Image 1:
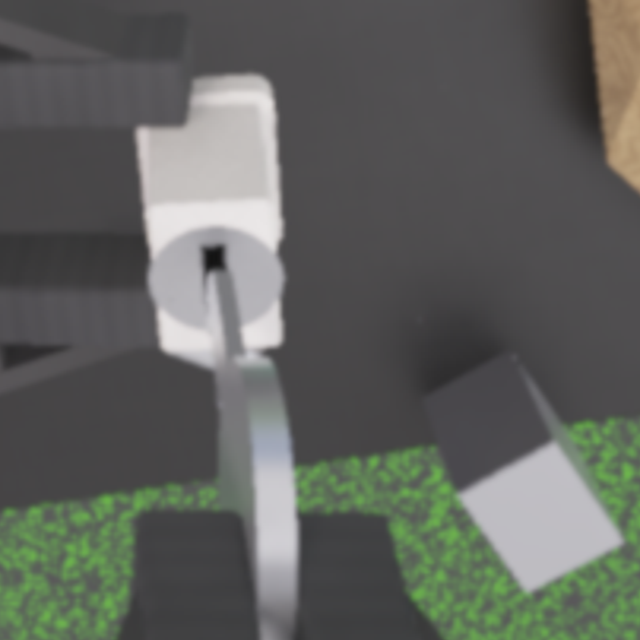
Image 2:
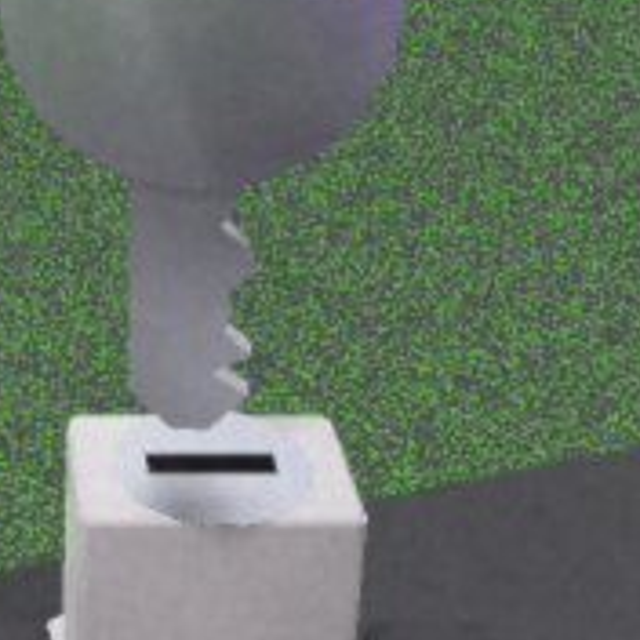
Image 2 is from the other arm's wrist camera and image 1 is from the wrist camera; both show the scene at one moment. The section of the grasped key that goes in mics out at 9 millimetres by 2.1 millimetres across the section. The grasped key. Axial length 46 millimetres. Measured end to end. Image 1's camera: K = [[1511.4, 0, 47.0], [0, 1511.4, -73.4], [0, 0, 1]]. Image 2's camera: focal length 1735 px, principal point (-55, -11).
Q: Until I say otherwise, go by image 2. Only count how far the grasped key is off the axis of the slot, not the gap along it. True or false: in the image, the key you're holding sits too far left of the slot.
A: True

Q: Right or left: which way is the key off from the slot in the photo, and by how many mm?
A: Left, 1.8 mm

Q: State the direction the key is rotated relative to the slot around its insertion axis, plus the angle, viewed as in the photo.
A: clockwise, 7°

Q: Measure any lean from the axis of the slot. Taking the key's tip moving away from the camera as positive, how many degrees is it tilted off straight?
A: -3°

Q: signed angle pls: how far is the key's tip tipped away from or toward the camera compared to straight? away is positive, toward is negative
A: -3°

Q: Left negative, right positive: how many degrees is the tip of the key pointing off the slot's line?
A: 2°
